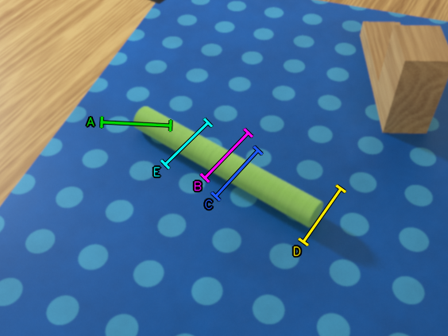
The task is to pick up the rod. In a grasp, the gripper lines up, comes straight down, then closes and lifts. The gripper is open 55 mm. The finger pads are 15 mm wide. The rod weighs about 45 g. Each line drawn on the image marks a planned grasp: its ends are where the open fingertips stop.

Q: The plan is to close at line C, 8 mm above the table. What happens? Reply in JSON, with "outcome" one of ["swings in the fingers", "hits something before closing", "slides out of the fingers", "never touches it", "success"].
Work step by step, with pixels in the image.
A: Open fingertips: (215, 196) and (258, 150)
Way in: clear.
The fingers overlap it by 11 mm from their tips.
Width at the pads: 19 mm
Once gripped, the pads press on it head-on.
Weight: about 45 g
Center of mass: (221, 162), 14 mm horizontally from the middle of where it's gripped
The pads can hold that.
Answer: {"outcome": "success"}
